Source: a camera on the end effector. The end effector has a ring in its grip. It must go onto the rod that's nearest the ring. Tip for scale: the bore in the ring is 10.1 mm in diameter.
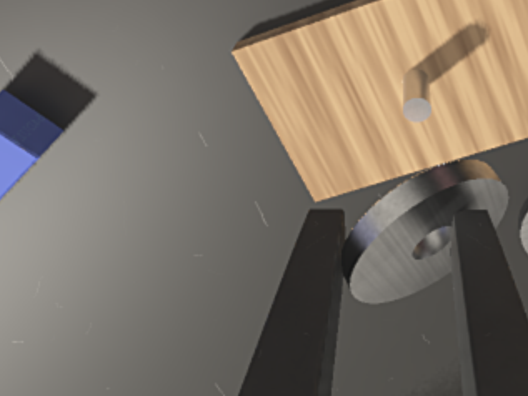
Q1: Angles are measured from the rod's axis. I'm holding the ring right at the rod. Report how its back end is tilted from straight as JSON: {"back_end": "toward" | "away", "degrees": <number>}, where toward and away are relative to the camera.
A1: {"back_end": "away", "degrees": 18}
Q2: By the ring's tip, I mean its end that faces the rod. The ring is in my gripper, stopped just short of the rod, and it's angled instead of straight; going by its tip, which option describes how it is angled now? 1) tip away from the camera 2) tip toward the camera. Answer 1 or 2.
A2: 2
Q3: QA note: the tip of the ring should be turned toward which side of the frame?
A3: Right
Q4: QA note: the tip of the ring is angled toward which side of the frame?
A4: Left
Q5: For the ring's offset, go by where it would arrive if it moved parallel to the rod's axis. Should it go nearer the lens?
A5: Yes
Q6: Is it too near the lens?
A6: No
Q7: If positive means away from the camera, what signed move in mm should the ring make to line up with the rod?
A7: -4.4 mm
